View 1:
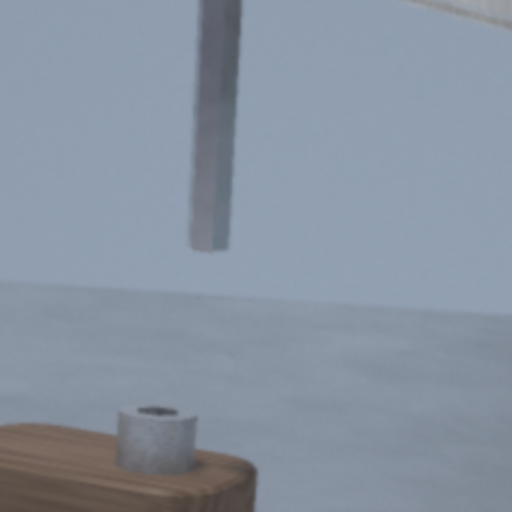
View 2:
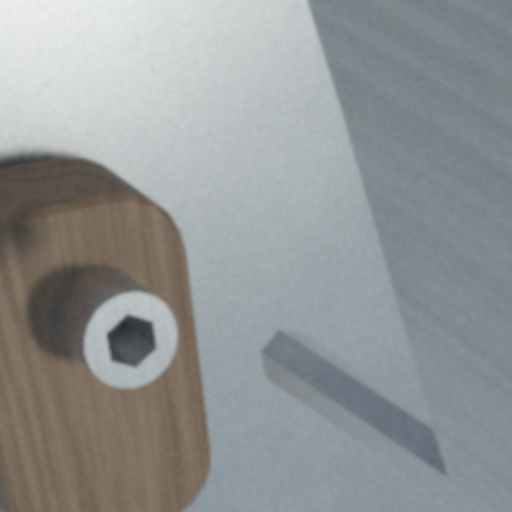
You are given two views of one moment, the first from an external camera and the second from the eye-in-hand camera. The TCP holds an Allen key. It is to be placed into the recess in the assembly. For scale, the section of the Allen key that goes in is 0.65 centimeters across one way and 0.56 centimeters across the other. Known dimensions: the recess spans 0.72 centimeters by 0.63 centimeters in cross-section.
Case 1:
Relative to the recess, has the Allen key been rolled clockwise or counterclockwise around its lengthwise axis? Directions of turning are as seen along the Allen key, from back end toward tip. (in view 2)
counterclockwise
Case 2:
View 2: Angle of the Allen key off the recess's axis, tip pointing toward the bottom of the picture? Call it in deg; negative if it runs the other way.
3
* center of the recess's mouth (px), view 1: x=158, y=411
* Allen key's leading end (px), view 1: x=207, y=249
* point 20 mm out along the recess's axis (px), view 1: x=166, y=283
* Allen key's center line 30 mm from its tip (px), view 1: x=218, y=40
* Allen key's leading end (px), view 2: x=281, y=353
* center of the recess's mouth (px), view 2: x=131, y=341
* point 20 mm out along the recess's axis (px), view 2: x=216, y=412
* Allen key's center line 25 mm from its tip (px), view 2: x=428, y=451
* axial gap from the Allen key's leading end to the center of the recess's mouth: 26.6 mm
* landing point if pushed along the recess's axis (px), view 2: x=161, y=261
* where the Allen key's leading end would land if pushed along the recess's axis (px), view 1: x=194, y=425
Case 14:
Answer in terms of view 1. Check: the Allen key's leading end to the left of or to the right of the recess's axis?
right
